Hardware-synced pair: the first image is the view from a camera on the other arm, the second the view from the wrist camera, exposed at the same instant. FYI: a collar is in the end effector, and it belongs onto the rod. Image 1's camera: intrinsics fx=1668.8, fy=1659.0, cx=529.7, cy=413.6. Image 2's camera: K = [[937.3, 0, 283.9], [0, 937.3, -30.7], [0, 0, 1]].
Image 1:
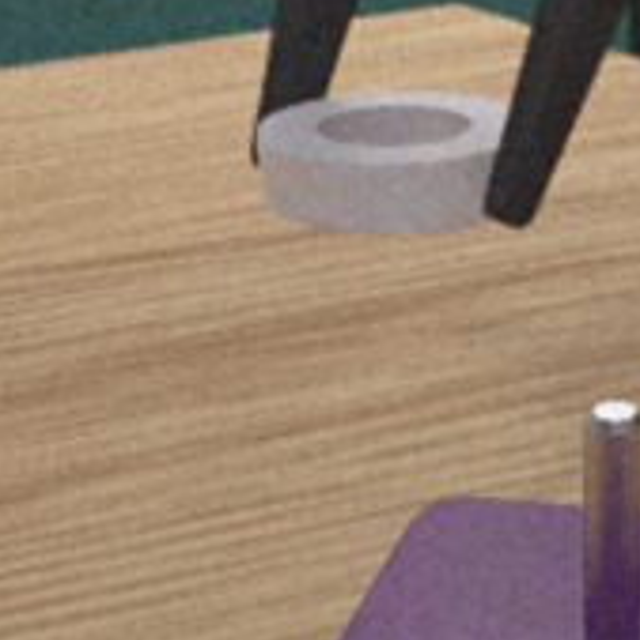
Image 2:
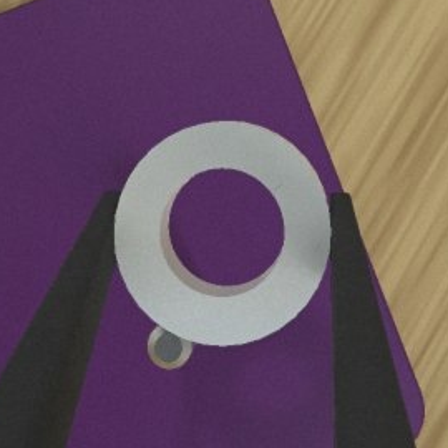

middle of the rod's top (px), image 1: (615, 410)
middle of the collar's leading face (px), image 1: (397, 192)
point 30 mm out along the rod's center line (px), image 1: (617, 170)
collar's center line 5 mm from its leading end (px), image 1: (395, 146)
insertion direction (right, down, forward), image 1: [0.01, 0.91, 0.42]
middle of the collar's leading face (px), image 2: (227, 224)
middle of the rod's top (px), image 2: (168, 347)
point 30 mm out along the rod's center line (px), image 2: (134, 403)
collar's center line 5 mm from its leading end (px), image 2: (223, 229)
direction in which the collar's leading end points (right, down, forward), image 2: [0.04, 0.14, 0.99]
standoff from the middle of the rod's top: 3.2 cm
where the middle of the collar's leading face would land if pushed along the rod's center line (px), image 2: (244, 202)
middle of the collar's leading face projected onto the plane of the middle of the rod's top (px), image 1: (410, 460)

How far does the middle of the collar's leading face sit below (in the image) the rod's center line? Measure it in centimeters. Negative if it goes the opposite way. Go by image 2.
-2.4

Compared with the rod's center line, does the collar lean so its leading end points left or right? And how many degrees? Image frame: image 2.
0°

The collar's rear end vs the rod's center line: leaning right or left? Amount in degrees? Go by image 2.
0°

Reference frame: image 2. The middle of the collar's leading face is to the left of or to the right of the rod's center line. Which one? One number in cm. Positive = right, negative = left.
1.3

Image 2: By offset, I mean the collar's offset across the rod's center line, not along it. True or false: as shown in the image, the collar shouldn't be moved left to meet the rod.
False
